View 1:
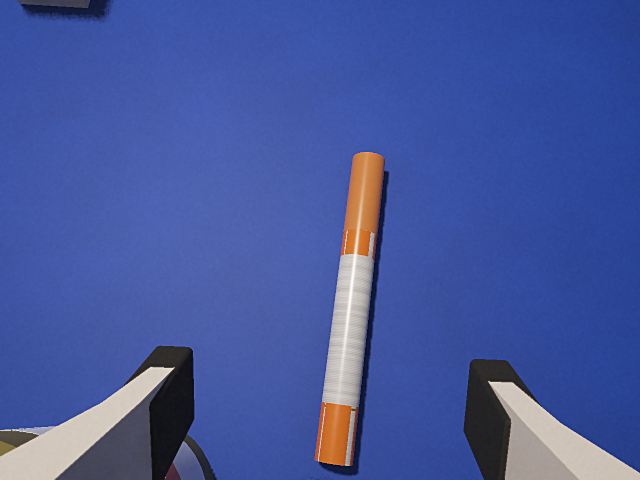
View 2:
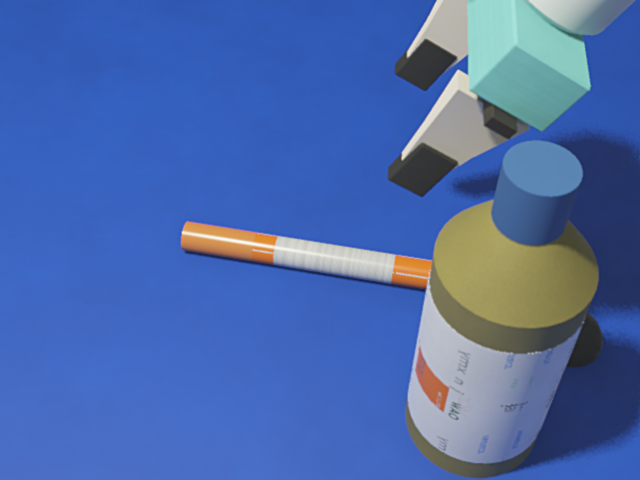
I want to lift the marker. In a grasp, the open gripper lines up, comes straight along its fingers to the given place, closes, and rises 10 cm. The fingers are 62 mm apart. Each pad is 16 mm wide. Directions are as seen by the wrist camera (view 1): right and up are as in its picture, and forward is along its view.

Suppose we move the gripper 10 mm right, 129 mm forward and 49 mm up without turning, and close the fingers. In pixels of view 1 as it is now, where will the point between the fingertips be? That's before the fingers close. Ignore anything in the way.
[345, 209]

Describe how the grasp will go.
It's held firmly, and lifts cleanly.
